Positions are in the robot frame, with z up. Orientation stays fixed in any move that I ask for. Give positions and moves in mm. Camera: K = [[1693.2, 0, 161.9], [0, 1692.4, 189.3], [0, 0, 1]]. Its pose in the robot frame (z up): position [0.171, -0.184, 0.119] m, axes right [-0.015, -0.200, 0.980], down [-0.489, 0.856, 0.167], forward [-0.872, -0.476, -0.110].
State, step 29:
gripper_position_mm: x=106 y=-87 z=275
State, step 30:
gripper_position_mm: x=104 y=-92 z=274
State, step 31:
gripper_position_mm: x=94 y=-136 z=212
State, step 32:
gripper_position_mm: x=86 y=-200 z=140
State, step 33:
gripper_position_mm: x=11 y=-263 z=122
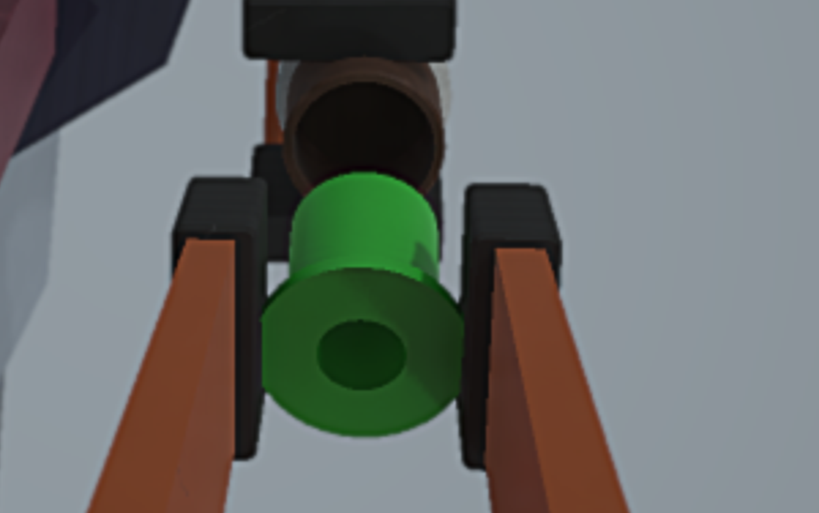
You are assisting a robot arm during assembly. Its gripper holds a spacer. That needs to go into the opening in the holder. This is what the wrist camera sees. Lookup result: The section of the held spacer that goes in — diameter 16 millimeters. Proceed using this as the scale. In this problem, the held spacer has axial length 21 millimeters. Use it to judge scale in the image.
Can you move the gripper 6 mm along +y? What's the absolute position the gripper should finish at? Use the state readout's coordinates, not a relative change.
x=11 y=-257 z=122
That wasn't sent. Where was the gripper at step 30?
x=104 y=-92 z=274
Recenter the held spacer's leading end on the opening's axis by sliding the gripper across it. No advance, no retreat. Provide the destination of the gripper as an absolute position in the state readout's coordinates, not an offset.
x=15 y=-266 z=121
